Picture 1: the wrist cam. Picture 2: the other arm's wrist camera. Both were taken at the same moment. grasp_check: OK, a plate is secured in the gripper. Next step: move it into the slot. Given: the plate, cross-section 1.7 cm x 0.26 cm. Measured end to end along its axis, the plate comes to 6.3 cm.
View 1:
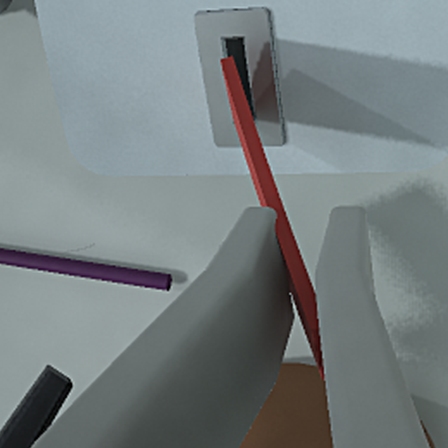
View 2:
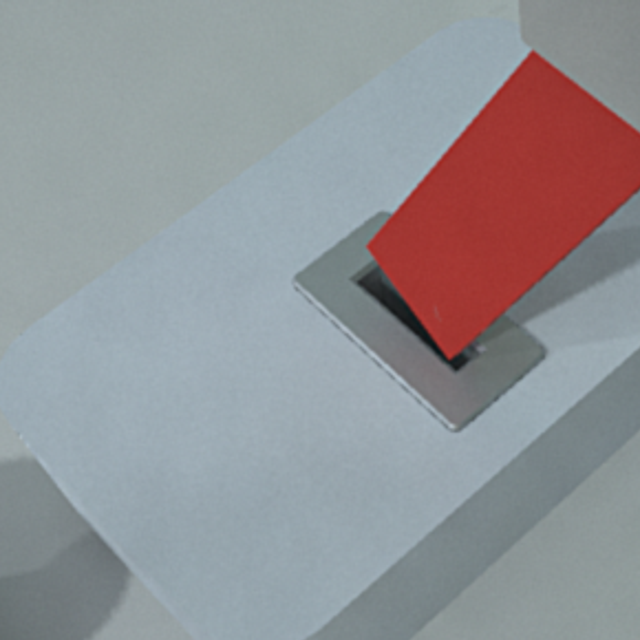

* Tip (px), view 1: (232, 88)
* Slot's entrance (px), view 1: (239, 81)
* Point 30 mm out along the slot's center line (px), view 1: (194, 147)
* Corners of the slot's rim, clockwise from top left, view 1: (224, 40), (242, 39), (254, 121), (236, 122)
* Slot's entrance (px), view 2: (417, 313)
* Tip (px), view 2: (413, 300)
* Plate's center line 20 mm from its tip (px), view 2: (502, 208)
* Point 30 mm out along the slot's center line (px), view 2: (402, 149)
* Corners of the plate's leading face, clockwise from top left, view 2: (364, 247), (378, 240), (461, 352), (448, 360)
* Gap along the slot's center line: 3.5 mm
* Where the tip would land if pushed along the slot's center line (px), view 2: (414, 316)
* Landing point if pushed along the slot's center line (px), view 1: (237, 82)
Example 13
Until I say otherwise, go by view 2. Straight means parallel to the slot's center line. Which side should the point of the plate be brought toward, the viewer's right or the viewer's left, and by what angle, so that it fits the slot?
The viewer's right, 32°
